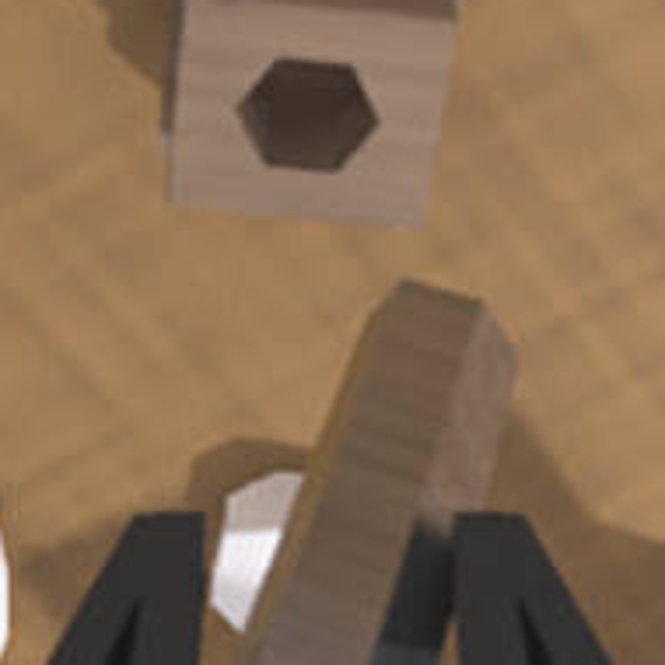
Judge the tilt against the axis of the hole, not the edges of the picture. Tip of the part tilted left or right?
Right
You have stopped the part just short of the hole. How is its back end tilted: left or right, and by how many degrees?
Left, 21°
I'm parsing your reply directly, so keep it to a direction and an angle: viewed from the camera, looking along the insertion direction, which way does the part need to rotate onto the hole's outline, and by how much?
clockwise 7°
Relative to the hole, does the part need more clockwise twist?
Yes.
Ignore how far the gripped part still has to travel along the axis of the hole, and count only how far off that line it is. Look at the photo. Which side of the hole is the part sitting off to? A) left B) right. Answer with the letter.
B
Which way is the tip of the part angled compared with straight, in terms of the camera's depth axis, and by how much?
Toward the camera, 8°
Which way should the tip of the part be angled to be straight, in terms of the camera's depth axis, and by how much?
Away from the camera, 8°
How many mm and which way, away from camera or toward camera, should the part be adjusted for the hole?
2.1 mm toward the camera.
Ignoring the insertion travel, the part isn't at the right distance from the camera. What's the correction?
Bring it closer to the camera.
